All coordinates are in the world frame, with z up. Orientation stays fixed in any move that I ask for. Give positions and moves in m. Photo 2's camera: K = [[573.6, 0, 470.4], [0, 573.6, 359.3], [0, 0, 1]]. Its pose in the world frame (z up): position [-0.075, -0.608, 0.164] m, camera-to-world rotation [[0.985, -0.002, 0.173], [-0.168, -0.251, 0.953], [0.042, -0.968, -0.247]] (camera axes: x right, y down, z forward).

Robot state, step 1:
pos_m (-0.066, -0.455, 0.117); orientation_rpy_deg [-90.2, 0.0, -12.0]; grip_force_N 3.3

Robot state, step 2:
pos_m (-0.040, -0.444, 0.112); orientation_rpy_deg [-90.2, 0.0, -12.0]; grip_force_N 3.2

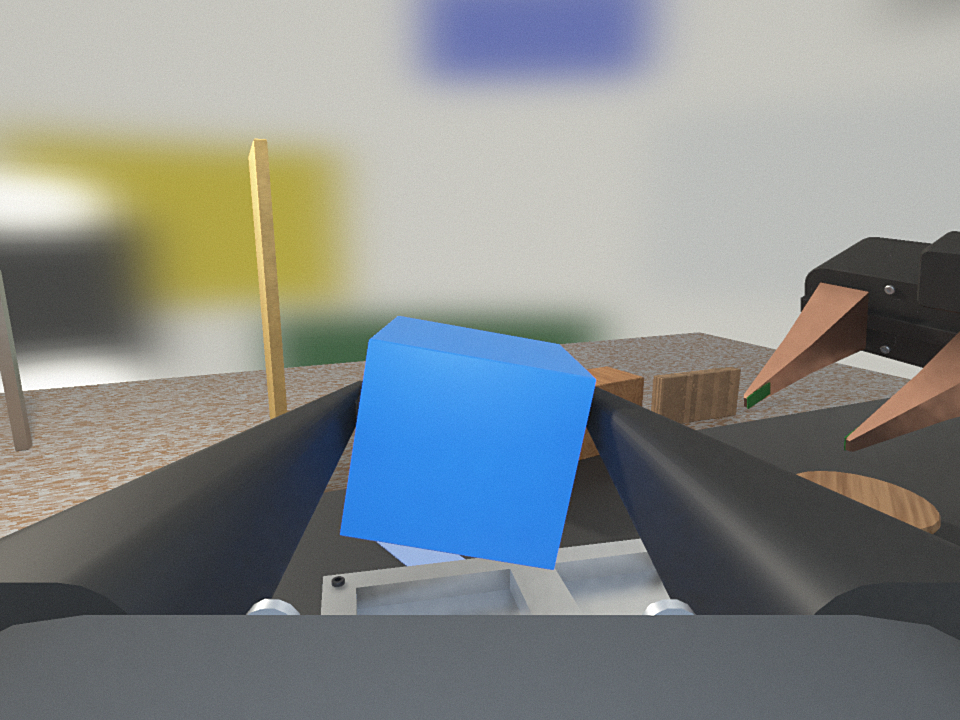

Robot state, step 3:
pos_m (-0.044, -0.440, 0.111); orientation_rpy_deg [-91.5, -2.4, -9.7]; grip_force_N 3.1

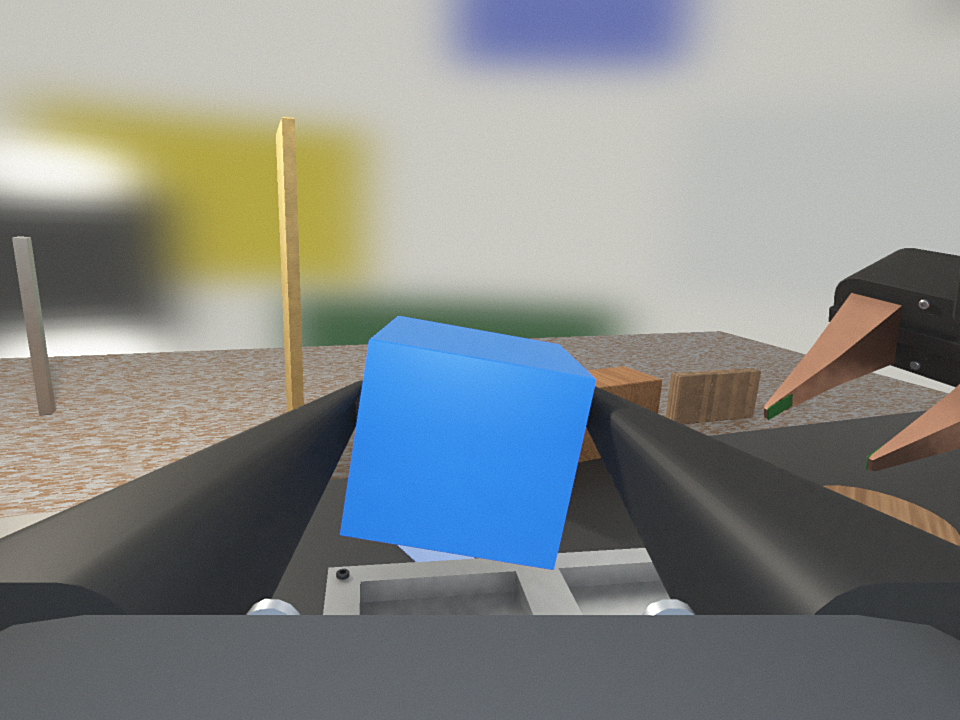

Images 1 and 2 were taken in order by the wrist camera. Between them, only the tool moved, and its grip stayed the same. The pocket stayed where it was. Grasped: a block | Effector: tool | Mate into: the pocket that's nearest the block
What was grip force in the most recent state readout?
3.1 N
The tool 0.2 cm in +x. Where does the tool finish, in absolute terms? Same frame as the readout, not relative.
(-0.042, -0.440, 0.111)
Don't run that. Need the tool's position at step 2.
(-0.040, -0.444, 0.112)
